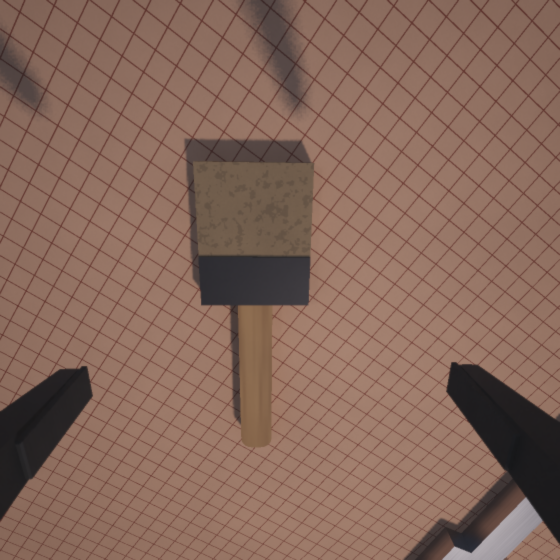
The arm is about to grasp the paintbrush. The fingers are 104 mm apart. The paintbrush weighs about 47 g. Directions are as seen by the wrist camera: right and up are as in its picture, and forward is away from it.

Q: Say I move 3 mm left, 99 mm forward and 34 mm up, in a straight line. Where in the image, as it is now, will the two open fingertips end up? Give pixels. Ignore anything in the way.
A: (177, 271) and (363, 270)

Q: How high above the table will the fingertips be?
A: -6 mm

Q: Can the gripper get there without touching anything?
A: No.
